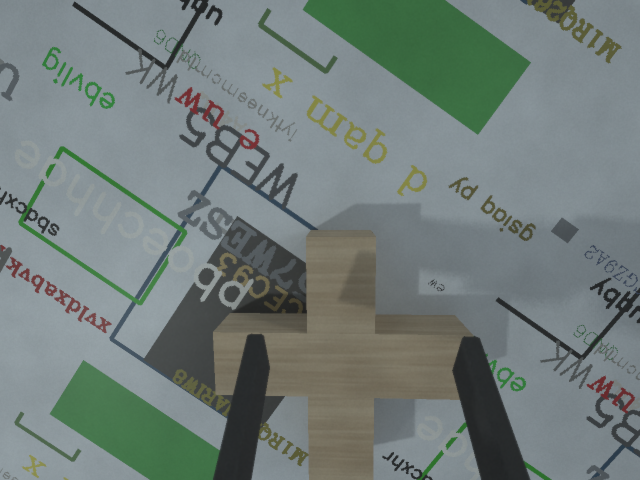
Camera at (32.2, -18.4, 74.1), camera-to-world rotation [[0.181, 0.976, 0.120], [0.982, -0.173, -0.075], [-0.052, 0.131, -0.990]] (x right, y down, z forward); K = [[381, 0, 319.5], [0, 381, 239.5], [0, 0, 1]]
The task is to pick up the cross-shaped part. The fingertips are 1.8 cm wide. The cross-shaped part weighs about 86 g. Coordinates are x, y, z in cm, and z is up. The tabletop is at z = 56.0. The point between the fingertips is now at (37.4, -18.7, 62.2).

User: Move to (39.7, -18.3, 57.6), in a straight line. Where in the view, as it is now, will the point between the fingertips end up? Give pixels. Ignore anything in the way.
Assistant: (372, 353)

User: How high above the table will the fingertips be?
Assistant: 1.6 cm

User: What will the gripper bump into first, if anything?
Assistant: The cross-shaped part

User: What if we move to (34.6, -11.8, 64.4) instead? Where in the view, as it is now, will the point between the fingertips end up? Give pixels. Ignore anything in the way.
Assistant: (620, 235)

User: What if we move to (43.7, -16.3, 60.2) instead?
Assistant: (445, 468)
